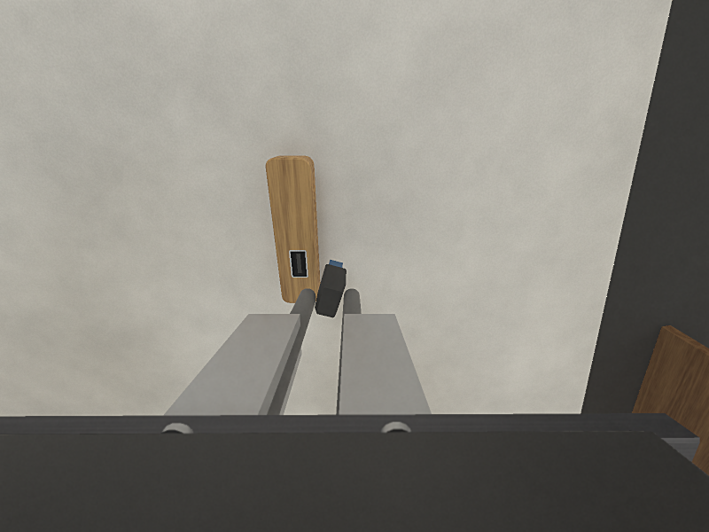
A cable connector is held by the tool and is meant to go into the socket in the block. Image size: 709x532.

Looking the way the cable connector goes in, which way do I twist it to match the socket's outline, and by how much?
Counterclockwise, 16°

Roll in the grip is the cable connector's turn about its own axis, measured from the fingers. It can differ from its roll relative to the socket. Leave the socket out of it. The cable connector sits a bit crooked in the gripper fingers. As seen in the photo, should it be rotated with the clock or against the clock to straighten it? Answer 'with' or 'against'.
against

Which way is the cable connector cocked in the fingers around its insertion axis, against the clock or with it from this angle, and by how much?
With the clock, 16°

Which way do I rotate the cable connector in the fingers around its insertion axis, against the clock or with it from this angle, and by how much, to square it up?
Against the clock, 16°

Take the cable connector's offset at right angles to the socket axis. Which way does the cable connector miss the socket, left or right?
right

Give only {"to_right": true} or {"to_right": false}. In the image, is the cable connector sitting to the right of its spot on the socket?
{"to_right": true}

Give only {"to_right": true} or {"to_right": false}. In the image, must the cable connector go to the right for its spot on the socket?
{"to_right": false}
